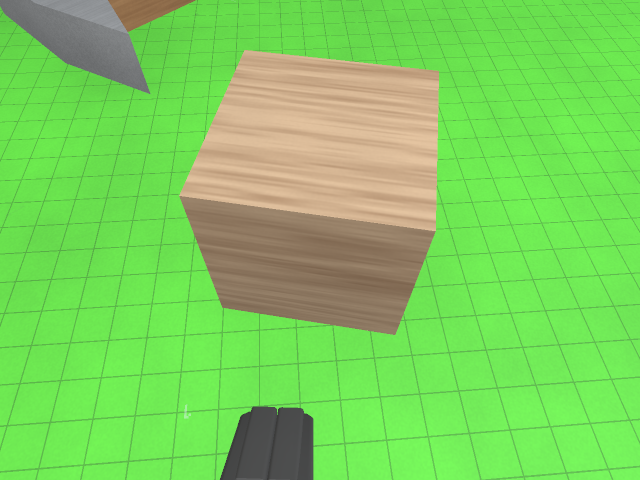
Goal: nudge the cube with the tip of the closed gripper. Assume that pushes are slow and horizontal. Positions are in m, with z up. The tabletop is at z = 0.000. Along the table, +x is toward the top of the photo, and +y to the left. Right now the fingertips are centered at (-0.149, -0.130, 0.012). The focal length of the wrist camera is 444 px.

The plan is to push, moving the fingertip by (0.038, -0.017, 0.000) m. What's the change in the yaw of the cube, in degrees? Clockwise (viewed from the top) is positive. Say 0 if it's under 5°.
-9

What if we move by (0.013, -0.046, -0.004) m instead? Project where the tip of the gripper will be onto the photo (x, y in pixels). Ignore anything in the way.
(447, 373)

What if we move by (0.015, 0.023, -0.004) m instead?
(200, 365)
